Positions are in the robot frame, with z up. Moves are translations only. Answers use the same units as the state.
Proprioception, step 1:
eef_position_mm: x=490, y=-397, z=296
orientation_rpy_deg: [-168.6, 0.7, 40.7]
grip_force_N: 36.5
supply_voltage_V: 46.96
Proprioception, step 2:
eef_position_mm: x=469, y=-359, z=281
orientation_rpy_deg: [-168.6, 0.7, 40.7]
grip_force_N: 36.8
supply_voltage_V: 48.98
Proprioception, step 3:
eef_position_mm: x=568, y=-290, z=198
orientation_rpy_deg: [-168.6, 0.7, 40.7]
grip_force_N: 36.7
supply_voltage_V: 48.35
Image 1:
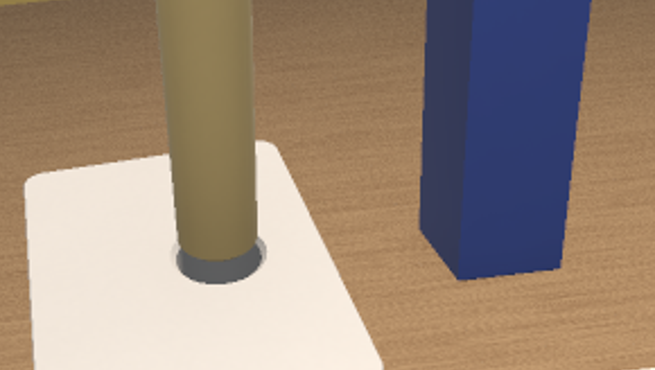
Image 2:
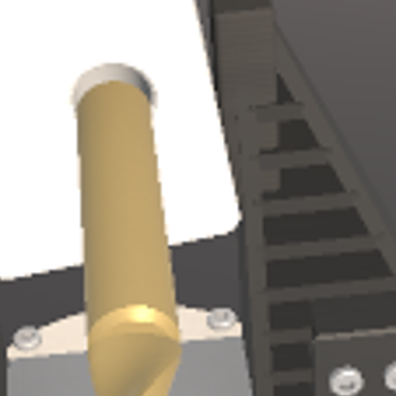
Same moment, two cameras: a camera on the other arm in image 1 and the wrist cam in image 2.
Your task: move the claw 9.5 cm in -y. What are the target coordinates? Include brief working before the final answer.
Now at x=568, y=-290, z=198
Move by x=0, y=-95, z=0
x: 568 + 0 = 568
y: -290 - 95 = -385
z: 198 + 0 = 198
Final answer: x=568, y=-385, z=198
